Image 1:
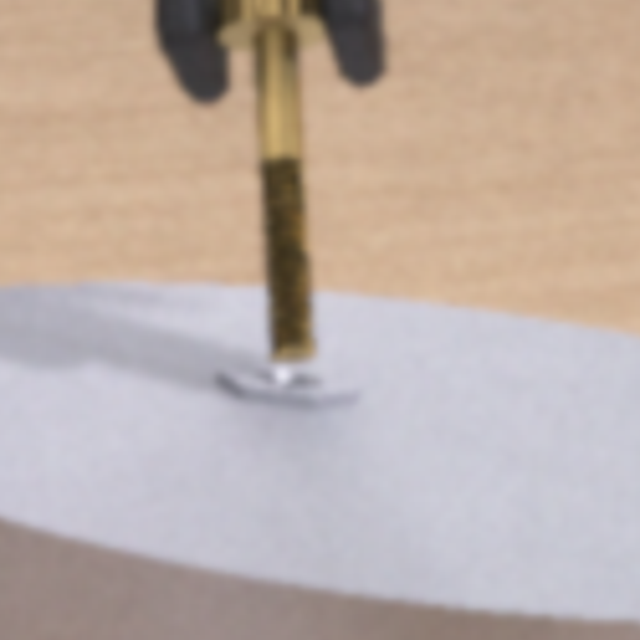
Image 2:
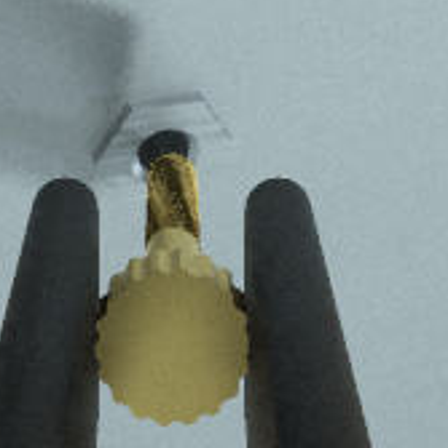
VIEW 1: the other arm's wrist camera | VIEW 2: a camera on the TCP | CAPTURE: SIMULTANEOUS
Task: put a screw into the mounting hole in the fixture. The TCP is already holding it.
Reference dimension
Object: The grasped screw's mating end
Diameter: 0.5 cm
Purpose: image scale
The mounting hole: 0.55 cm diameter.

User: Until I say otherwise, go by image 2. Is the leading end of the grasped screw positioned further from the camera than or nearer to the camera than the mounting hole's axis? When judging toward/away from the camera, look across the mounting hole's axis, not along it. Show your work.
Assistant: Image 2: leading end at (172, 177), mounting hole at (165, 156)
Image 1: leading end at (293, 358), mounting hole at (289, 378)
Let g be the gap along the axis, d the offset away from image 2's camera, and s the offset to the right in image 2
s ≈ 0.0 mm
In image 2 it looks 2.1 mm out along the axis: 0.68 g + 0.73 d = 2.1
In image 1 it looks 2.0 mm out along the axis: 0.98 g - 0.2 d + 0.04 s = 2.0
Solving: g = 2.2 mm, d = 0.8 mm
Answer: Further
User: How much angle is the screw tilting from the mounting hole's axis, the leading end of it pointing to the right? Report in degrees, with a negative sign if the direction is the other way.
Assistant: 6
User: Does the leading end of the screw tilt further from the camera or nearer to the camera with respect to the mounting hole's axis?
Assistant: Further
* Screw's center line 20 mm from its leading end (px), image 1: (282, 167)
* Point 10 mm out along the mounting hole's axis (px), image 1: (303, 280)
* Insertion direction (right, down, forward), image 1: [-0.14, 0.99, -0.02]
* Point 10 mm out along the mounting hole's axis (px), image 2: (190, 227)
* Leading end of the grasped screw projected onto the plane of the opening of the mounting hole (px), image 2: (167, 162)
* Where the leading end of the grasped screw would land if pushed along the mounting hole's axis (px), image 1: (290, 380)
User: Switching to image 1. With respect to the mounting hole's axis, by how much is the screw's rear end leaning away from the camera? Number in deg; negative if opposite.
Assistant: 25
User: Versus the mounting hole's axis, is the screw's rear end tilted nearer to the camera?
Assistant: No
